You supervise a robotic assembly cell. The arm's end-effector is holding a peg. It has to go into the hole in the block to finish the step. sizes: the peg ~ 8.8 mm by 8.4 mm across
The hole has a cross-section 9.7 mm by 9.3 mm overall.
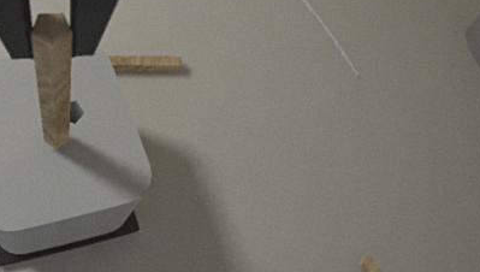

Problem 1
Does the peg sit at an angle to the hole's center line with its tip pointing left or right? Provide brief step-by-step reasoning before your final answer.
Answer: Tip at (56, 137)
50 mm back along its center line: (52, 62)
If it were straight, that would be at (59, 52)
The difference has a component of 5.9 px left
At about 4.05 px/mm, that's 5.9 / 4.05 = 1.5 mm
Its tail end leans asin(1.5 / 50) = 2° that way, so its tip points right
Final answer: Right
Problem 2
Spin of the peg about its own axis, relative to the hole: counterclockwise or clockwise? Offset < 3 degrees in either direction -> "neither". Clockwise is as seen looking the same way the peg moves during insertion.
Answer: Clockwise
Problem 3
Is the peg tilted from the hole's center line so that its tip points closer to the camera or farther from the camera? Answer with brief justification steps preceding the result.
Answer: Tip at (56, 137)
50 mm back along its center line: (52, 62)
If it were straight, that would be at (59, 52)
The difference has a component of 9.7 px closer to the camera
At about 3.27 px/mm, that's 9.7 / 3.27 = 3.0 mm
Its tail end leans asin(3.0 / 50) = 3° that way, so its tip points farther from the camera
Final answer: Farther
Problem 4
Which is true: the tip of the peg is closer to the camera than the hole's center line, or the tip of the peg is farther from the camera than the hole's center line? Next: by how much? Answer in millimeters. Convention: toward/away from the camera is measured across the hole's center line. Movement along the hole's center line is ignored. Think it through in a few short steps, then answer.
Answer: Tip at (56, 137), hole at (71, 111)
Gap along the axis ≈ 3.1 mm
Pushed straight in, it lands at (56, 141)
Its miss has a component of 30.5 px closer to the camera
Scale that way ≈ 2.44 px/mm
Offset = 30.5 / 2.44 = 12.5 mm
Final answer: Closer, 12.5 mm
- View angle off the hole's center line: 29 degrees
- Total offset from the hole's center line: 13.4 mm
